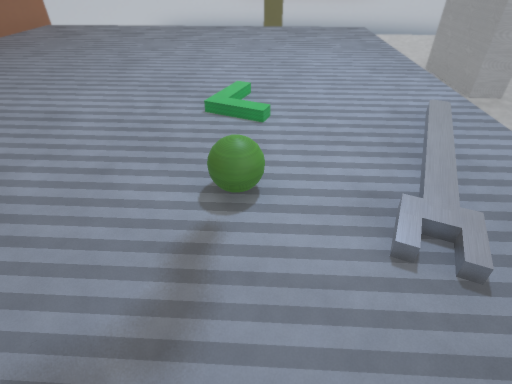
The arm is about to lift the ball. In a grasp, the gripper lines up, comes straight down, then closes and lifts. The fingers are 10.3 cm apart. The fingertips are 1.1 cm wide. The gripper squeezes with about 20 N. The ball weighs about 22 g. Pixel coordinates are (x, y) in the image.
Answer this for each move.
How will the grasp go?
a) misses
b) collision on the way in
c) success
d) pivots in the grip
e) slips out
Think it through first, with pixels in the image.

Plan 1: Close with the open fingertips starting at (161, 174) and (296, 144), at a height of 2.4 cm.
Way in: clear.
The fingers overlap it by 1.7 cm from their tips.
Width at the pads: 3.9 cm
Once gripped, the pads press on it about 10° from head-on.
Weight: about 22 g
Center of mass: (236, 163), 0.2 cm horizontally from the middle of where it's gripped
The pads can hold that.
Answer: c
